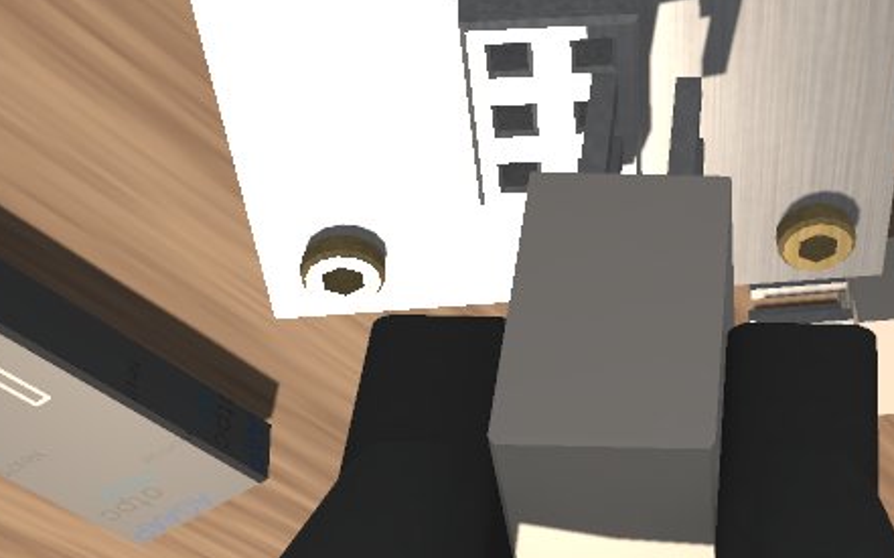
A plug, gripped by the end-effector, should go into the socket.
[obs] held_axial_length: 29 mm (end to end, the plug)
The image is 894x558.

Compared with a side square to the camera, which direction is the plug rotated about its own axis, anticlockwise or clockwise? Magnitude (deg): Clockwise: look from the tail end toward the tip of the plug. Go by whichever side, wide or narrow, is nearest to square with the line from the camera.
Anticlockwise, 7.0°

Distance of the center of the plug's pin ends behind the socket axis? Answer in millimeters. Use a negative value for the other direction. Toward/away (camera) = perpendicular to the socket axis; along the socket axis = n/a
0.8

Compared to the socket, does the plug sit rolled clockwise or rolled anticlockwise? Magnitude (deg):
Anticlockwise, 2.5°

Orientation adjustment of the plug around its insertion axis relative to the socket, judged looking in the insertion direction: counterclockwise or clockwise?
clockwise

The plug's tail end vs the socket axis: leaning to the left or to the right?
Left

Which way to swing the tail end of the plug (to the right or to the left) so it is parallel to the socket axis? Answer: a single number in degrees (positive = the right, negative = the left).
9.2

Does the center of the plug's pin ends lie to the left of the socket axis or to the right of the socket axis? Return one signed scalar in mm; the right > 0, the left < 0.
5.8

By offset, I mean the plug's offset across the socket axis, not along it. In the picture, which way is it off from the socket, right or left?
right
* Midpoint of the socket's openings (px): (556, 118)
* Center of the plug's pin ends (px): (651, 145)
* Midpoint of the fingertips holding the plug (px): (629, 368)
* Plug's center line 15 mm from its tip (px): (632, 331)
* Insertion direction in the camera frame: [-0.15, -0.76, 0.63]
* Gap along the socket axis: 2.3 mm
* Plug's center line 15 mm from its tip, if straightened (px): (674, 329)
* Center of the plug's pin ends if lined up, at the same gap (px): (558, 145)
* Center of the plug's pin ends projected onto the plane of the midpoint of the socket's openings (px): (648, 119)
